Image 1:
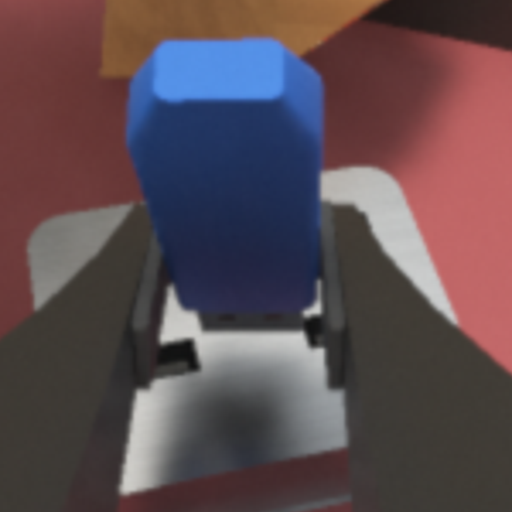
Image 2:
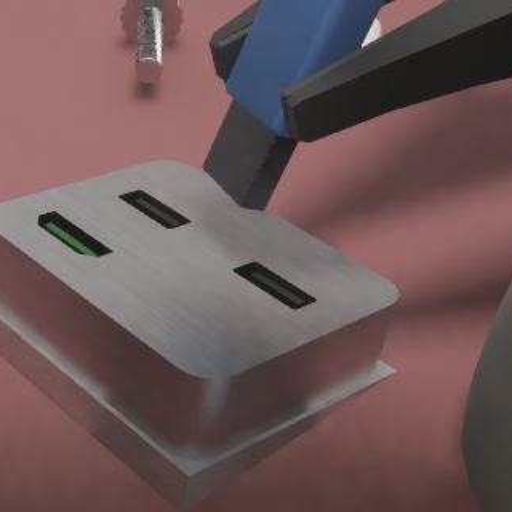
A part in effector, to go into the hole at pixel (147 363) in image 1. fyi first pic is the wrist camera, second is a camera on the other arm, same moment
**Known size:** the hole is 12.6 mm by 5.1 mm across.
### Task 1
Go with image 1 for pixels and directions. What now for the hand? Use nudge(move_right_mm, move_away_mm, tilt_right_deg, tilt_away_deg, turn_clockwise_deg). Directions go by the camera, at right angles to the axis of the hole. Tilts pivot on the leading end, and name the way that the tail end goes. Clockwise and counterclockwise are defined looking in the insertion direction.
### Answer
nudge(-12.8, -0.2, 4, 15, -14)
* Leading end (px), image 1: (252, 315)
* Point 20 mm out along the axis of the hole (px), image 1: (136, 265)
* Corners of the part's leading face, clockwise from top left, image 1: (202, 297), (303, 296), (303, 333), (201, 333)
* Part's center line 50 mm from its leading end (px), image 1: (222, 95)
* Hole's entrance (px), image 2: (274, 284)
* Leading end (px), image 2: (232, 189)
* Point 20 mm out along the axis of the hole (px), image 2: (303, 156)
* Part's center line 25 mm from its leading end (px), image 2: (309, 27)
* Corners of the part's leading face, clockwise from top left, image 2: (200, 167), (223, 171), (264, 212), (240, 208)
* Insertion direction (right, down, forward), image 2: [-0.09, 0.79, 0.60]
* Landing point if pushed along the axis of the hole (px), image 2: (221, 243)
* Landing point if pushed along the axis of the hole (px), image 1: (251, 356)
